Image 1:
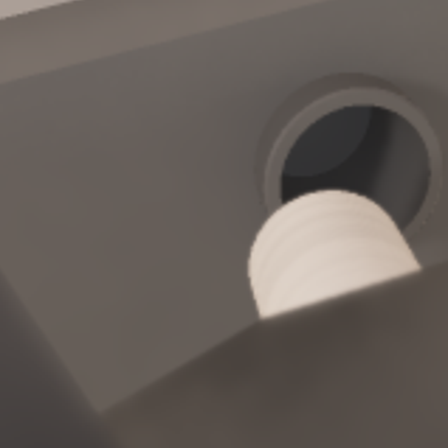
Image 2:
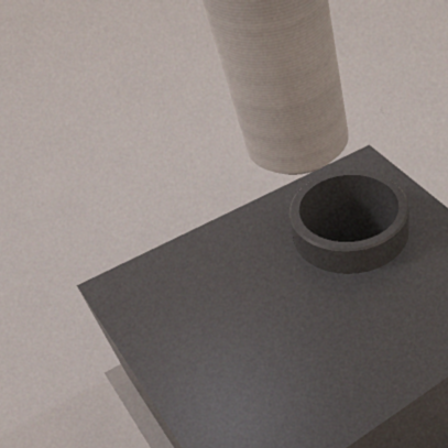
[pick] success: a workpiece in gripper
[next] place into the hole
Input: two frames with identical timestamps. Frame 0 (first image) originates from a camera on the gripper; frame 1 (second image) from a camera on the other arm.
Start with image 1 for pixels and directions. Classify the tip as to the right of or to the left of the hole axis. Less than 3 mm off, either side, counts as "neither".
left
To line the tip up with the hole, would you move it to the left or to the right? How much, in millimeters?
right, 8.8 mm
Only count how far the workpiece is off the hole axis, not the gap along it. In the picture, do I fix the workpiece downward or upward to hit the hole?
Fix it upward in the picture.
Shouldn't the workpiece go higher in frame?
Yes
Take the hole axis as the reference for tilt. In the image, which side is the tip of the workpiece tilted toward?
Right
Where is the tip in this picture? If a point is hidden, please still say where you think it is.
(323, 257)
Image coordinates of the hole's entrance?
(356, 181)
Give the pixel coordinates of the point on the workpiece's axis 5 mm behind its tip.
(331, 276)
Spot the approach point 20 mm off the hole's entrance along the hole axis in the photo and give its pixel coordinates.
(401, 245)
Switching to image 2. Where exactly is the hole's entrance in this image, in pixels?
(349, 206)
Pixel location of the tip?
(299, 149)
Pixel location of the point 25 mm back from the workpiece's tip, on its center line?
(269, 12)
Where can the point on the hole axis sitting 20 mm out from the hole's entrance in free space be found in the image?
(341, 123)
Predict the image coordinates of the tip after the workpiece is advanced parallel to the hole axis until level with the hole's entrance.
(311, 225)
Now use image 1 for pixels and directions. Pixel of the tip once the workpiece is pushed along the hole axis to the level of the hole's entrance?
(289, 197)
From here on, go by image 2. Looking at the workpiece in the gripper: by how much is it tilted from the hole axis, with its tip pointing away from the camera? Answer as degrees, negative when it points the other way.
0
